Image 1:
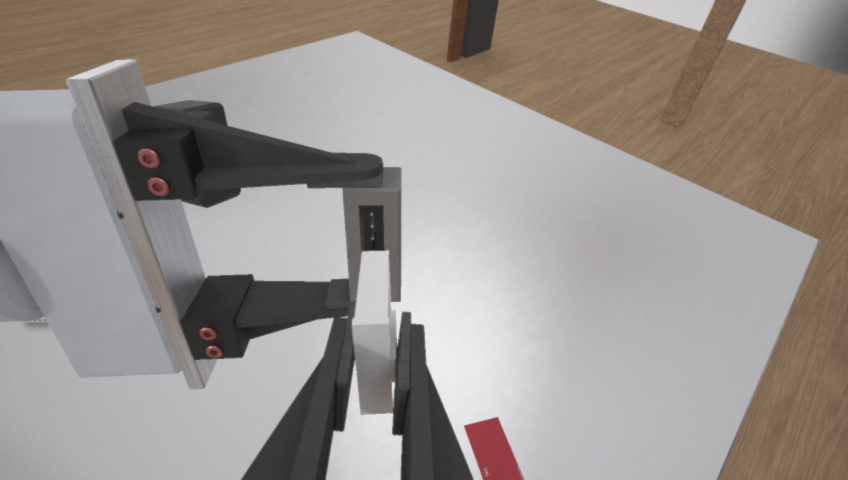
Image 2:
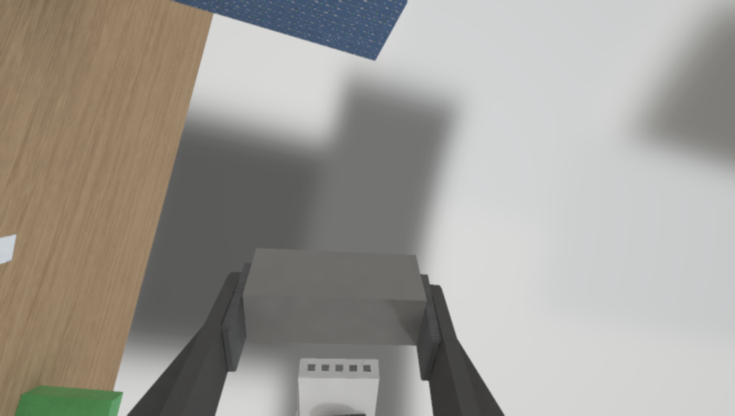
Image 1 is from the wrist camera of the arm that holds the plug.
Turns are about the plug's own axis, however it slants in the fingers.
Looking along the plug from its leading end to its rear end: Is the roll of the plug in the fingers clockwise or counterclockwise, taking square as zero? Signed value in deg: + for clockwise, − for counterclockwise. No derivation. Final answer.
7
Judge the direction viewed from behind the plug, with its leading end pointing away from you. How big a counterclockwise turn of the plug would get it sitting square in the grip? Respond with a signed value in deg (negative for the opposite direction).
-7
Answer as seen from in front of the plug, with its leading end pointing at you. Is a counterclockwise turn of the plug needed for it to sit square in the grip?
Yes
